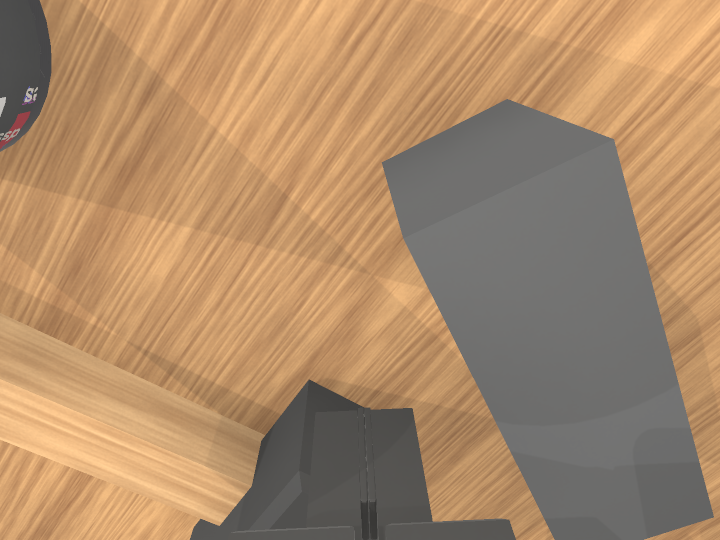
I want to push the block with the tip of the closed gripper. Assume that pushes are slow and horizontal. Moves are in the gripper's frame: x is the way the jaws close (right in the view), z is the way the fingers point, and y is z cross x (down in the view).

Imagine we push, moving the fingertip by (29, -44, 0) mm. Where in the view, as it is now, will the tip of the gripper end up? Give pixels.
(510, 239)

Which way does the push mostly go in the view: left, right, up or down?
up

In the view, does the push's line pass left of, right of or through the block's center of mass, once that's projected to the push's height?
Left of it

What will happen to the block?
It slides, and turns clockwise by about 25° (seen from above).

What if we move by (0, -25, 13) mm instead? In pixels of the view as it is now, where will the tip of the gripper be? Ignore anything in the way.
(359, 301)

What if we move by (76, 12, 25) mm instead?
(627, 381)

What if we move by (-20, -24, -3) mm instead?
(261, 351)

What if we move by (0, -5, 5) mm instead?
(363, 391)
